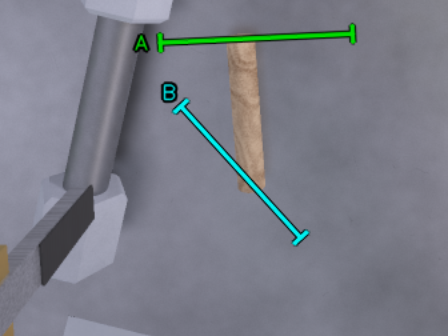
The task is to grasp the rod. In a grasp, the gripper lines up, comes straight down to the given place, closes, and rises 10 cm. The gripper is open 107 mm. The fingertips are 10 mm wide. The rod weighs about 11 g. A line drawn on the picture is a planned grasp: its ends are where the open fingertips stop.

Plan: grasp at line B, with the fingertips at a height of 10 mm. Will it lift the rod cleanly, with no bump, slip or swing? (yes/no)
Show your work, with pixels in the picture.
Open fingertips: (180, 106) and (300, 237)
Way in: clear.
The fingers overlap it by 6 mm from their tips.
They meet a corner or a slope.
That's too steep for friction to hold.
Answer: no
